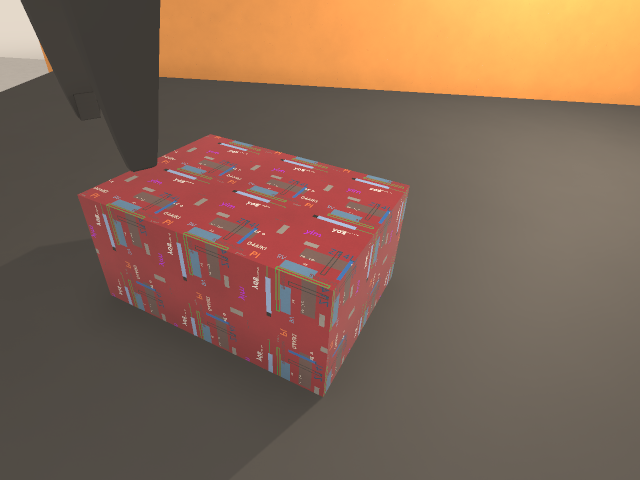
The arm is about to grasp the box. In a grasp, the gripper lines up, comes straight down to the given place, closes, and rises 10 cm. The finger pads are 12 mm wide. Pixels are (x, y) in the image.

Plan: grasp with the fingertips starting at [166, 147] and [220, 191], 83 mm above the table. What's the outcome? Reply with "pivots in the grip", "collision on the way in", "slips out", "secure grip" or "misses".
misses
